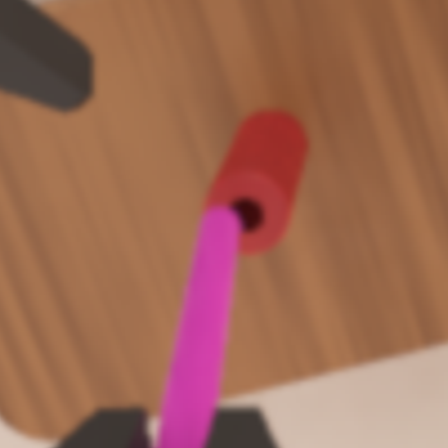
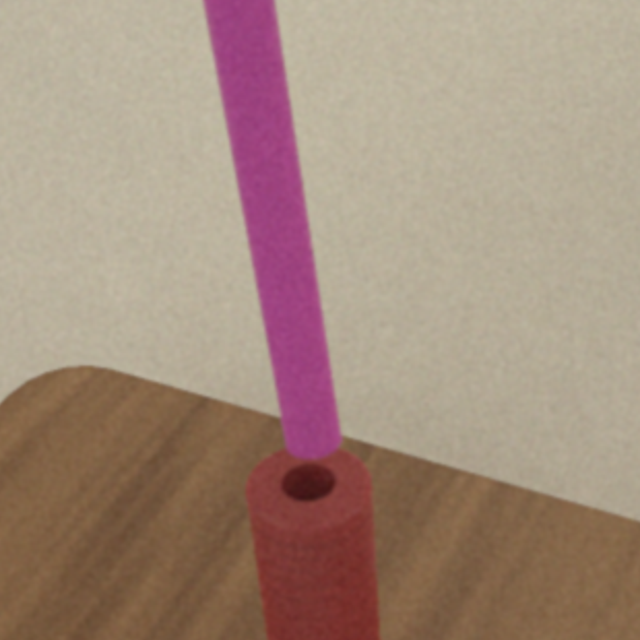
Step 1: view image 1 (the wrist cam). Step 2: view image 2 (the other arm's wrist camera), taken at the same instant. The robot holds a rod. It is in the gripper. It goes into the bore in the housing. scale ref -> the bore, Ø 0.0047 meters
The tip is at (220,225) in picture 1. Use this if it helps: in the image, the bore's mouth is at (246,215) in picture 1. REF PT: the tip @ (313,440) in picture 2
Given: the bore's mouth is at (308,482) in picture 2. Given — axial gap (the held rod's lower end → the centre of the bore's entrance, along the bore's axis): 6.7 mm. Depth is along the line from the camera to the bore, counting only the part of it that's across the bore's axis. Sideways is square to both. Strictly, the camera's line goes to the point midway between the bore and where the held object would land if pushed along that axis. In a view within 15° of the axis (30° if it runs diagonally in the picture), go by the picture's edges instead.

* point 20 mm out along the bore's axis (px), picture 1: (223,276)
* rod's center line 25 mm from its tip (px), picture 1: (206,310)
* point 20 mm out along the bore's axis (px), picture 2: (288,286)
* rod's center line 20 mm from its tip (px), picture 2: (276,219)
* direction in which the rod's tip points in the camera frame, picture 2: [0.10, 0.75, 0.65]
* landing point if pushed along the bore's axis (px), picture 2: (319,500)
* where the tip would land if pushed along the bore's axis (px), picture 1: (227,207)

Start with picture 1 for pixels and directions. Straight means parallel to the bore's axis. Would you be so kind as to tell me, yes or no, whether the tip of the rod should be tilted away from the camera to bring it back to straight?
No

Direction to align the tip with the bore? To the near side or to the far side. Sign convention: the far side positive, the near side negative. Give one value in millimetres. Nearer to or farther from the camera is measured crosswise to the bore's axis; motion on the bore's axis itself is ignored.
0.1

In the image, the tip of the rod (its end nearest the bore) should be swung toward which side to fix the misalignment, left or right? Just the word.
right

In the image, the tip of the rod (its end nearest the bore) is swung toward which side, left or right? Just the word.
left

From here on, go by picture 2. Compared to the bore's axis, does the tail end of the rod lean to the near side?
no

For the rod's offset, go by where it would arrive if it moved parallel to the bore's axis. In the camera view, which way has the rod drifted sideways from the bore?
To the right

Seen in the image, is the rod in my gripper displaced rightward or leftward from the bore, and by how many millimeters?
Rightward, 0.8 mm

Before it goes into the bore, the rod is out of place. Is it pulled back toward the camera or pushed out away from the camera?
Pulled back

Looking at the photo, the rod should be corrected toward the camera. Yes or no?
No
